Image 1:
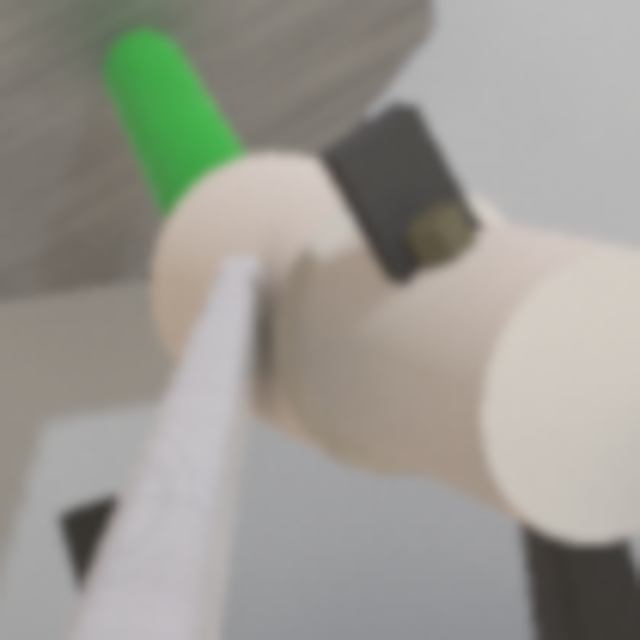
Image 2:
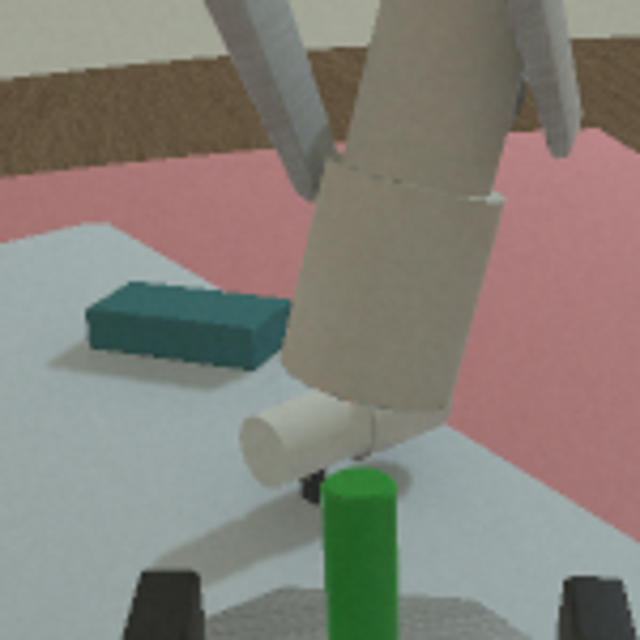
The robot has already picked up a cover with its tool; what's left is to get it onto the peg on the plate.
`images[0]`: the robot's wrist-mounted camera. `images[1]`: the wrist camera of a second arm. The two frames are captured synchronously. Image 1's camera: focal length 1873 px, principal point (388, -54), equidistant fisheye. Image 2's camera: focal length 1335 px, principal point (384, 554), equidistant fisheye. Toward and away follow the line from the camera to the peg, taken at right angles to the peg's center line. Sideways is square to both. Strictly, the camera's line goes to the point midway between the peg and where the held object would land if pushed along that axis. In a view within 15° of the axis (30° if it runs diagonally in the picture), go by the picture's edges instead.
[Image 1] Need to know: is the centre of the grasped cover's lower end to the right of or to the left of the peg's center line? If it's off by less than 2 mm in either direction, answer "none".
none
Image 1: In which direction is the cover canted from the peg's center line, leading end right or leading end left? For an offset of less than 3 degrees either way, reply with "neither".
left
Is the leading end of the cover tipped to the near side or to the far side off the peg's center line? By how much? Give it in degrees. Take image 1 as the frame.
4 degrees to the far side
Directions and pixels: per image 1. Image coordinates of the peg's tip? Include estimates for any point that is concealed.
(223, 221)
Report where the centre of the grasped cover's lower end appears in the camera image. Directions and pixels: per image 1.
(270, 280)
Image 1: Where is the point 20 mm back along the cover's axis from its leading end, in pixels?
(388, 322)
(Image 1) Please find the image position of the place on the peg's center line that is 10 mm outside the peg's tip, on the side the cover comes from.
(245, 261)
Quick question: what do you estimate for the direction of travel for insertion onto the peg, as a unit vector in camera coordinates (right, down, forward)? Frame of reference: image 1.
[-0.25, -0.17, 0.95]
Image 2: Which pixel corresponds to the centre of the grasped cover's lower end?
(365, 380)
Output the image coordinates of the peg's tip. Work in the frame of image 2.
(358, 482)
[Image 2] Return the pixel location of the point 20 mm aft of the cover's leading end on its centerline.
(408, 207)
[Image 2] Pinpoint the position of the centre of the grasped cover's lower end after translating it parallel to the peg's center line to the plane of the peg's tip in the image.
(368, 485)
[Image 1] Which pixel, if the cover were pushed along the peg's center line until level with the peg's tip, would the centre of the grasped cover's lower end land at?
(239, 226)
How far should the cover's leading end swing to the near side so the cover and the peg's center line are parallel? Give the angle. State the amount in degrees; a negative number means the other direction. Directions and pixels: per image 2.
-7
